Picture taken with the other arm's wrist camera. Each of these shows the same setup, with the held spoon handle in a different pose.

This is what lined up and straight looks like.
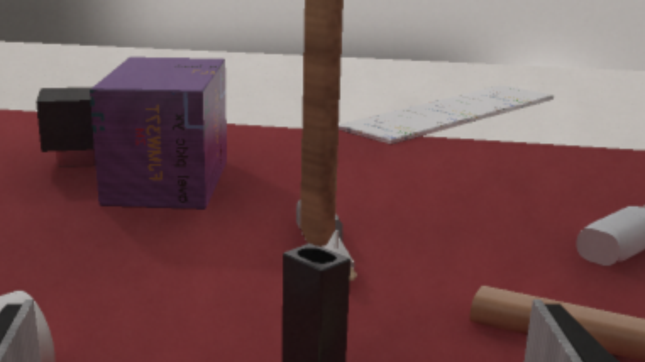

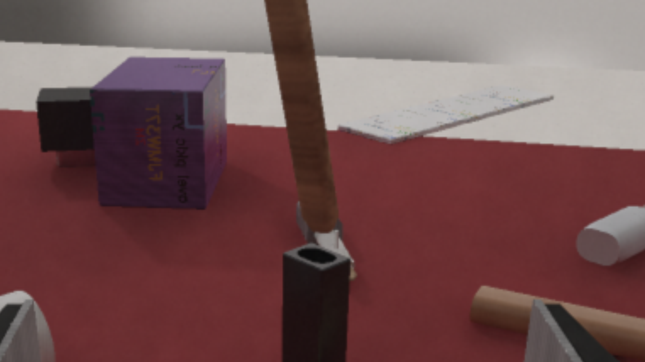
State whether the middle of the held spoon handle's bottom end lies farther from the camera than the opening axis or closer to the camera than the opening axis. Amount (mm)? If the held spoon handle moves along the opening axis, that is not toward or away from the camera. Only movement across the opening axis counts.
Farther, 1 mm
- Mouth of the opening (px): [316, 255]
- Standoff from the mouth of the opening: 7 mm

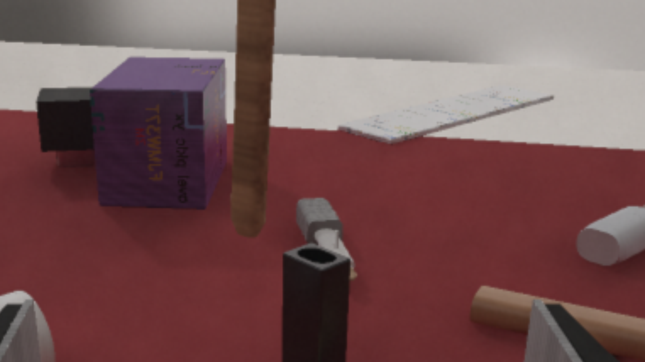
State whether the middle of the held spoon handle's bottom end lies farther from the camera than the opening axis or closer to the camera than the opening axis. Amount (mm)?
Farther, 8 mm
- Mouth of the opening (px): [316, 255]
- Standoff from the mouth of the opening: 3 mm

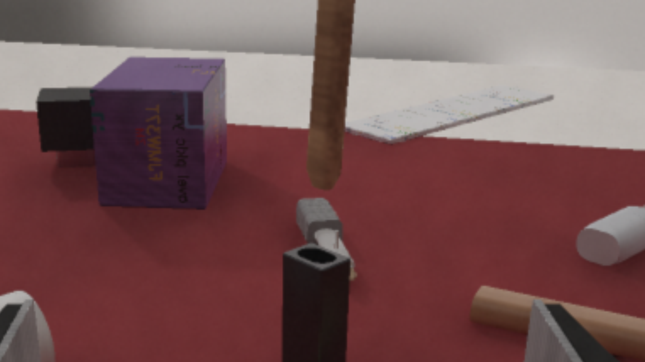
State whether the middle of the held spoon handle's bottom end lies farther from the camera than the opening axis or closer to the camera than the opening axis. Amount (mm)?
Closer, 5 mm
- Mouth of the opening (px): [316, 255]
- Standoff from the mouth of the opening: 20 mm

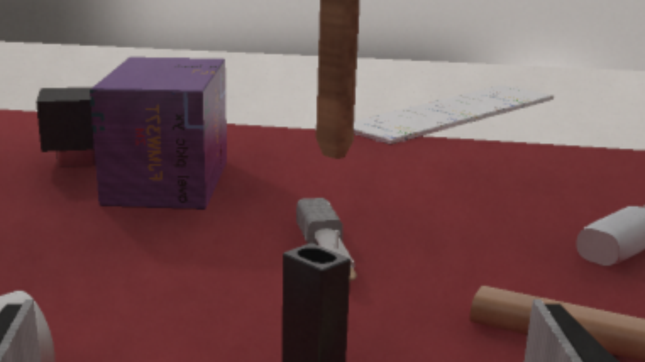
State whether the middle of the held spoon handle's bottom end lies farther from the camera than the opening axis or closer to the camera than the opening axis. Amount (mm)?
Closer, 3 mm
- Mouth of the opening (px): [316, 255]
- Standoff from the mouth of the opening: 28 mm

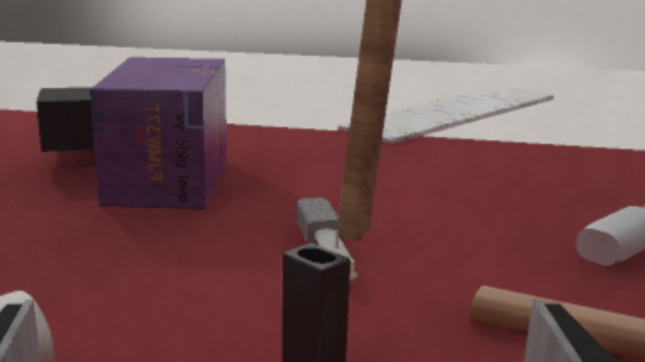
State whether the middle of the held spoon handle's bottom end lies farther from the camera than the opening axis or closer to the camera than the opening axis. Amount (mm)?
Farther, 9 mm
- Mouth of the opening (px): [316, 255]
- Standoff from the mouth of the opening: 2 mm

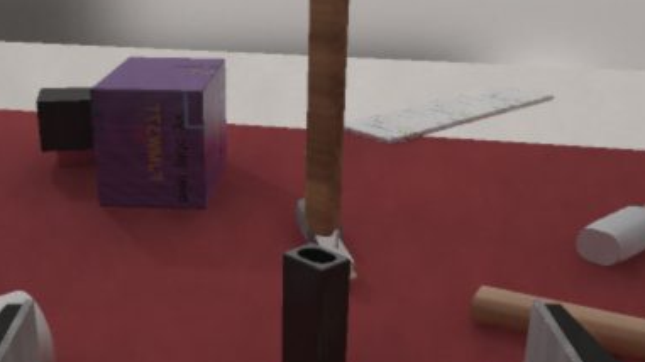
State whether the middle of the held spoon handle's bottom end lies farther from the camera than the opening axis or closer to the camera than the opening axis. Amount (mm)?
Closer, 1 mm
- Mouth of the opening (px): [316, 255]
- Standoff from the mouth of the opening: 7 mm

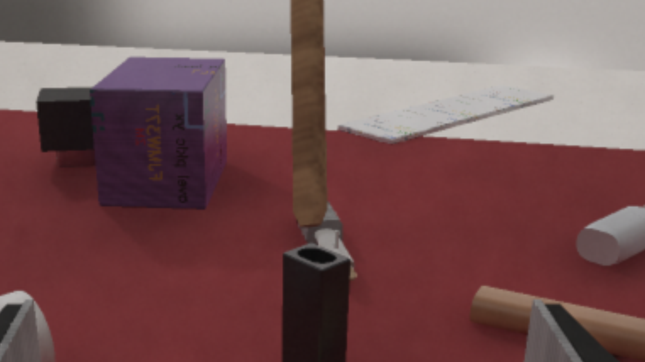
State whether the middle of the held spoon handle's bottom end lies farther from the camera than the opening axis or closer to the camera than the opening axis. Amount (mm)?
Farther, 3 mm
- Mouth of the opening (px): [316, 255]
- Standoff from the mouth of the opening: 7 mm
